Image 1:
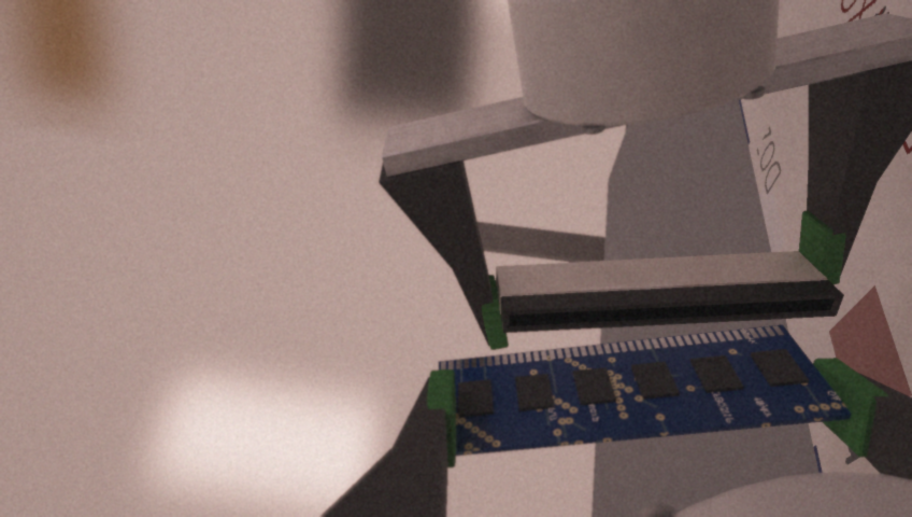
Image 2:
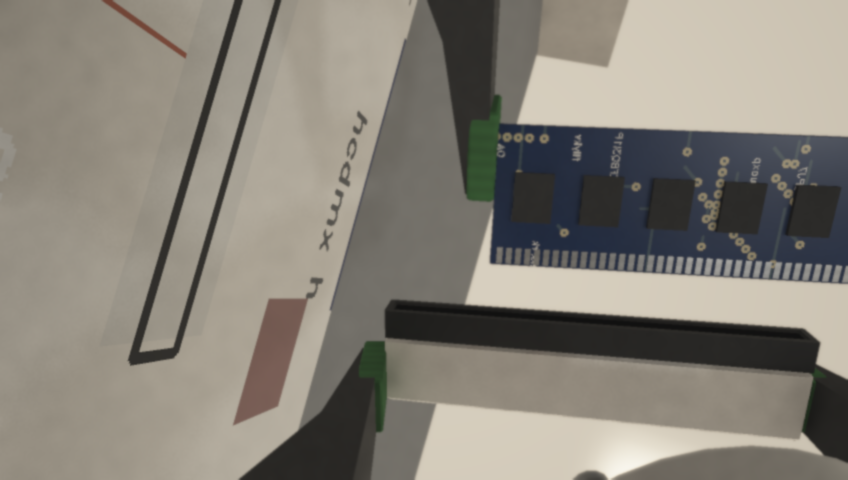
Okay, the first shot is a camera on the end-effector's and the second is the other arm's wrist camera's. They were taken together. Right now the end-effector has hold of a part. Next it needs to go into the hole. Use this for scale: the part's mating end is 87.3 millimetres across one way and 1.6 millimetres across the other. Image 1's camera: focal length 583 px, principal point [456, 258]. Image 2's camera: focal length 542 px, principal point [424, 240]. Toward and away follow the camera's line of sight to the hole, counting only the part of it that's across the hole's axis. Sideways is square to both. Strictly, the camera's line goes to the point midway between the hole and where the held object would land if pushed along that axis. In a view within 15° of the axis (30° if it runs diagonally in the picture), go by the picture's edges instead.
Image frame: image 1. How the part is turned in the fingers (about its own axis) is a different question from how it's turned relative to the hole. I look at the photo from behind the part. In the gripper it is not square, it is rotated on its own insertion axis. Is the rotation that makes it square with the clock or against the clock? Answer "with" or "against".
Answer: with
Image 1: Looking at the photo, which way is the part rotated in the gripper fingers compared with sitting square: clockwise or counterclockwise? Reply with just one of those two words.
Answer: counterclockwise
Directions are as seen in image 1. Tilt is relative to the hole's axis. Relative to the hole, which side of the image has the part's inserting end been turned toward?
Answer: Right
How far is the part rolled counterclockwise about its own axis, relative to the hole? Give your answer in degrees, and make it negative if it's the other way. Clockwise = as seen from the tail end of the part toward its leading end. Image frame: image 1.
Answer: 6
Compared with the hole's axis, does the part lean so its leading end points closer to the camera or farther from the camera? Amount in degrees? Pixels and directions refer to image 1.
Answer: 1° farther
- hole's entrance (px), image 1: [672, 313]
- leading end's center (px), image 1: [606, 345]
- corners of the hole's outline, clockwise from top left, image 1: [510, 316], [835, 299], [831, 311], [509, 327]
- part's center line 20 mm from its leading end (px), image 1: [626, 402]
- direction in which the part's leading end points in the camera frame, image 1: [0.00, -0.52, 0.85]
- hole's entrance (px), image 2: [586, 319]
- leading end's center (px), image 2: [693, 274]
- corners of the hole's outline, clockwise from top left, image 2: [397, 302], [798, 331], [807, 338], [393, 308]
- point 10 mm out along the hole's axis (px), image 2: [590, 277]
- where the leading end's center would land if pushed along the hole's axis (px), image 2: [686, 327]
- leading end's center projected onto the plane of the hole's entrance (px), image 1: [595, 316]
